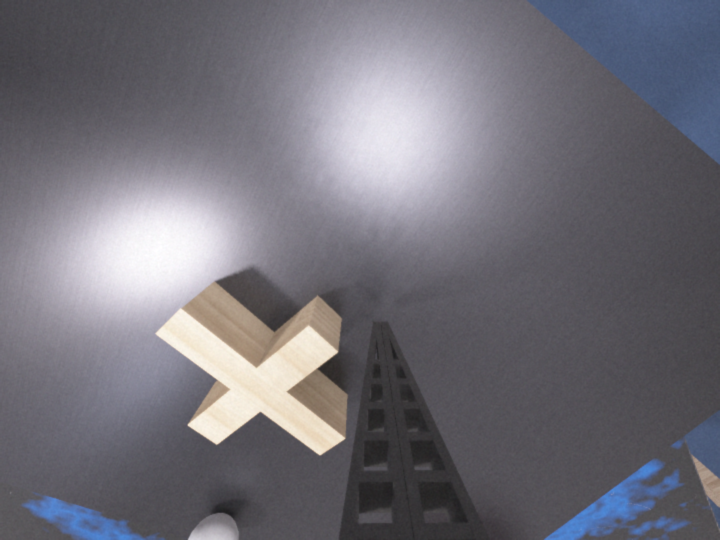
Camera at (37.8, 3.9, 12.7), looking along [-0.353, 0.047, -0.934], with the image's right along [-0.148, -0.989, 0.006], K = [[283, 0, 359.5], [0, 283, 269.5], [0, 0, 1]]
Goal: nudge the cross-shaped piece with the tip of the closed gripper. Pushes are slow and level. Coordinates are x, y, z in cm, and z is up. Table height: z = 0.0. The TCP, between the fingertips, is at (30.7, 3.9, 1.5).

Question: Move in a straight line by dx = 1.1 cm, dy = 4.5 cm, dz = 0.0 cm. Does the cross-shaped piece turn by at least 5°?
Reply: Yes

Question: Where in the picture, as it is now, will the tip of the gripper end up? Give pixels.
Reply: (279, 318)
